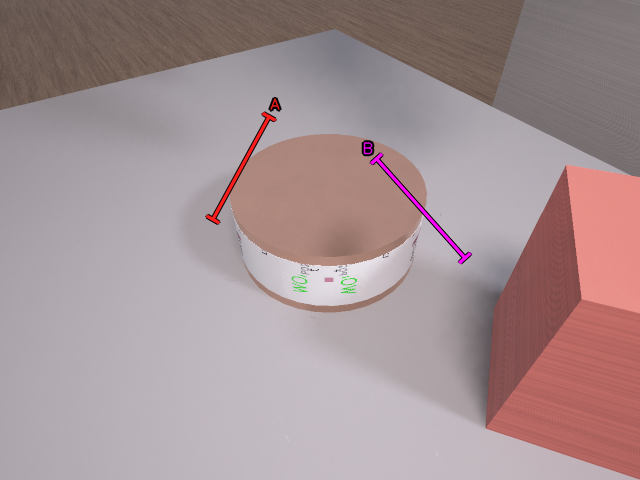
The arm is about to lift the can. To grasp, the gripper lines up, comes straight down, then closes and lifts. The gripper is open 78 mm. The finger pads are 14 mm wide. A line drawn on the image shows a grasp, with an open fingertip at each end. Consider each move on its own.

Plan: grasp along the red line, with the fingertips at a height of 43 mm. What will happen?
The fingers miss it, and close on air.

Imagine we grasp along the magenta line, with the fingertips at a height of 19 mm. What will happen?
A finger hits the stepped plastic block on the way in.
